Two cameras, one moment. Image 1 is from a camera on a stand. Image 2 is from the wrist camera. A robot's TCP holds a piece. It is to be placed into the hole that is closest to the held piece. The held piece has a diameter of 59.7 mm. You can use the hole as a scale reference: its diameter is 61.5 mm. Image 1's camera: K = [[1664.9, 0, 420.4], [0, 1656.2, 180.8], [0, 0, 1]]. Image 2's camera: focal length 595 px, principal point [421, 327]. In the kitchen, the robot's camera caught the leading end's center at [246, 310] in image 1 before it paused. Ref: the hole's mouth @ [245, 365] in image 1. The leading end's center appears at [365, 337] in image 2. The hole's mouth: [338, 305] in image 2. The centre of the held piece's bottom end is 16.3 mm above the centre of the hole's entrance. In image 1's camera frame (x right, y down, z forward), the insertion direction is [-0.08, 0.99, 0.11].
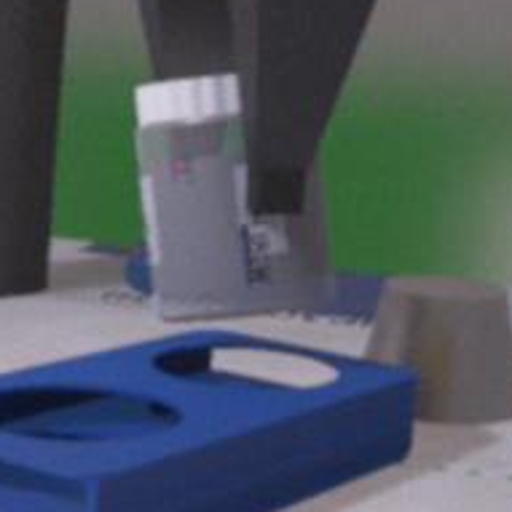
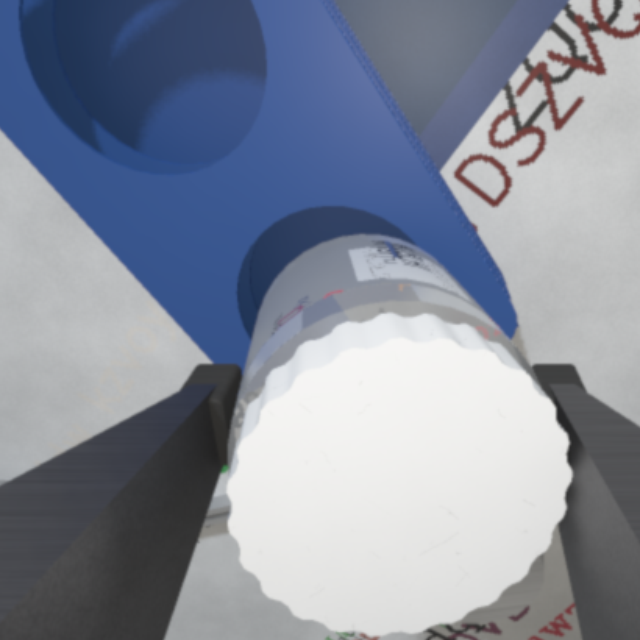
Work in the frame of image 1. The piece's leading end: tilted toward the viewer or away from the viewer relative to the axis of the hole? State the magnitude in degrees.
7° toward
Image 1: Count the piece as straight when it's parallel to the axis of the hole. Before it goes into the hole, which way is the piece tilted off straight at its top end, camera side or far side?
Far side
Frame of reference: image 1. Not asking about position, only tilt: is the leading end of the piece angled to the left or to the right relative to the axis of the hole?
Right
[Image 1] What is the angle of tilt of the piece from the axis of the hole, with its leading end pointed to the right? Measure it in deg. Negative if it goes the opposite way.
10
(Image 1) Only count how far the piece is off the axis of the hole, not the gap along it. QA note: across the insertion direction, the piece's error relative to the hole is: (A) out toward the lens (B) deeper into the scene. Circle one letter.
B
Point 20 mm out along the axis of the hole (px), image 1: [249, 305]
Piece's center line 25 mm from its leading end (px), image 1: [238, 236]
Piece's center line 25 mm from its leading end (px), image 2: [374, 373]
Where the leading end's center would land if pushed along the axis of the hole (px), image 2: [369, 313]
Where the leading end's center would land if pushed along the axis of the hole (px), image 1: [242, 358]
